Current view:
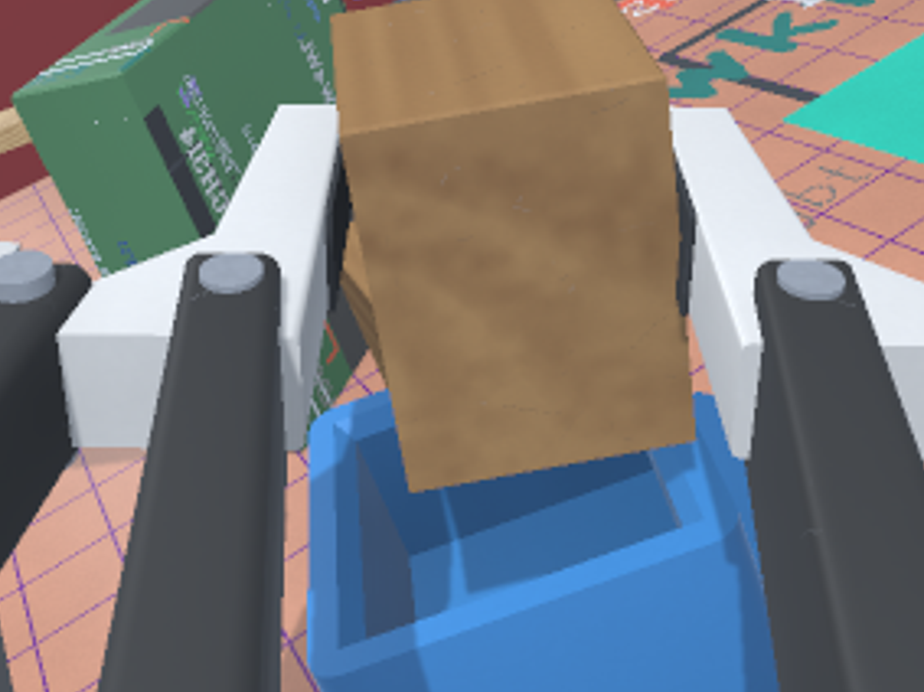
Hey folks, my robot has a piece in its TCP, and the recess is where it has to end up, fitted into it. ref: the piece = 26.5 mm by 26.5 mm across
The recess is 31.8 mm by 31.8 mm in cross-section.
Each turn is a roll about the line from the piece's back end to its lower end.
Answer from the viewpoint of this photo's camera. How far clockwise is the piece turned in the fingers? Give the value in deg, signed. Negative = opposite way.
-7

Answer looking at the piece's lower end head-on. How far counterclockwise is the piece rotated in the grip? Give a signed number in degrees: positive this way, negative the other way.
-7

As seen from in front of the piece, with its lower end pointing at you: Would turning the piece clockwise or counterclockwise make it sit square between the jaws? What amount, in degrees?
counterclockwise, 7 degrees

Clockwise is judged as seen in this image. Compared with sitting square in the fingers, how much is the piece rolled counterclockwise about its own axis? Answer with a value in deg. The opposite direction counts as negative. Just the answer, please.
7
